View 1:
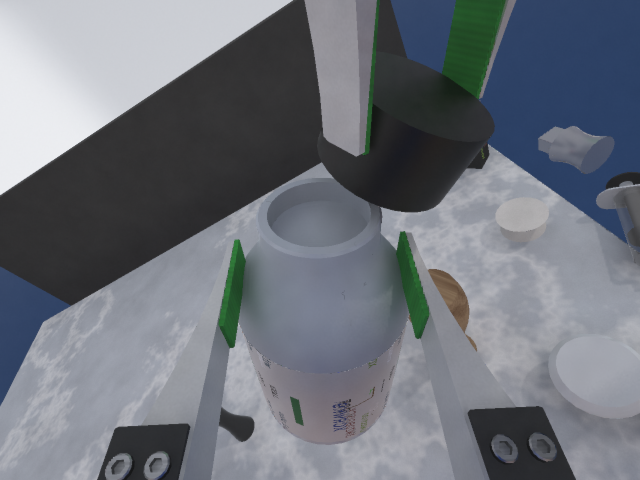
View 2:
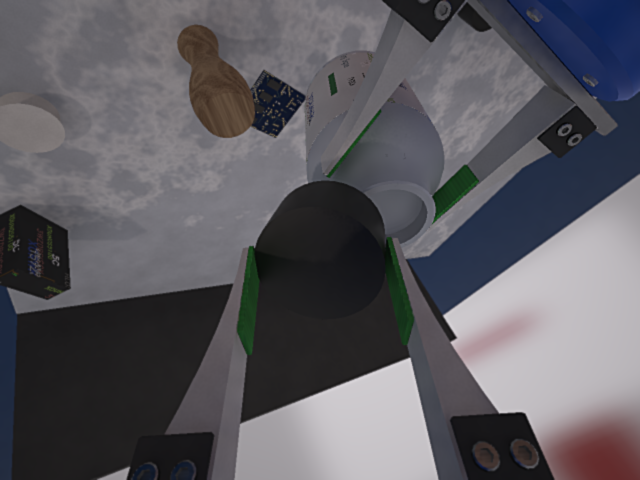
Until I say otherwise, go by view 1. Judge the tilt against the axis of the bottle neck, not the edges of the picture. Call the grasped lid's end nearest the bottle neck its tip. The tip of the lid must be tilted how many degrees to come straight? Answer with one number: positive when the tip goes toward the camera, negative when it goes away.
+4°

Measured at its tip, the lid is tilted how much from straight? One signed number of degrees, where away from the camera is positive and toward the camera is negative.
+4°

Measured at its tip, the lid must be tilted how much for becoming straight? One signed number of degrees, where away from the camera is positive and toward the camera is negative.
-4°

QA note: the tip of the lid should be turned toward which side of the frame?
Right

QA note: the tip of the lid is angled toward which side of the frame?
Left

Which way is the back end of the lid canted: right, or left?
It's canted right.

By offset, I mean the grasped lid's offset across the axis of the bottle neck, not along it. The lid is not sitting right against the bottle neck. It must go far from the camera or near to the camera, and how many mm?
Near to the camera, by 17.6 mm.

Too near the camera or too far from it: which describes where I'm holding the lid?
Too far from it.

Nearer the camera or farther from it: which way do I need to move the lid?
Nearer the camera.

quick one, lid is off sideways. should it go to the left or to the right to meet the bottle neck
to the left
